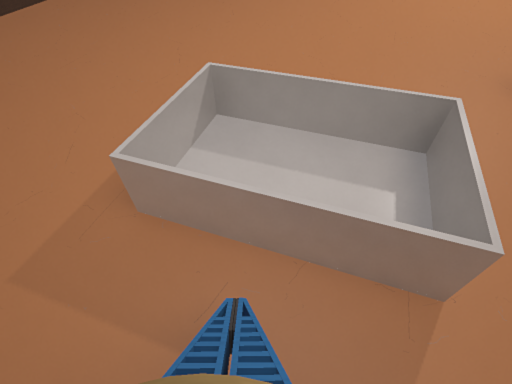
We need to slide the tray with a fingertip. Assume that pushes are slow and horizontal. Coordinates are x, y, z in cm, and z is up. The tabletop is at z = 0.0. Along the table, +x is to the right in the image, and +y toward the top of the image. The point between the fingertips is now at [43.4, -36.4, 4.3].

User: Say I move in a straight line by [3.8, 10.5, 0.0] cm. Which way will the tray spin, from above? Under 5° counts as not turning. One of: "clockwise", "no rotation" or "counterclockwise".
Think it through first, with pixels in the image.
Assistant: The push goes from [236, 308] to [297, 155].
In the image, it goes mostly up.
The center of mass is at [298, 163]. Projected to the push's height, it's at [301, 139].
The push's line passes through the center of mass.
Pushing up, through the center of mass, slides it with almost no turn.
Answer: no rotation

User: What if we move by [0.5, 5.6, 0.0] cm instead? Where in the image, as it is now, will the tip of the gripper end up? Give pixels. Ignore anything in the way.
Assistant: [249, 210]

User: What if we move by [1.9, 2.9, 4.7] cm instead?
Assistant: [280, 189]
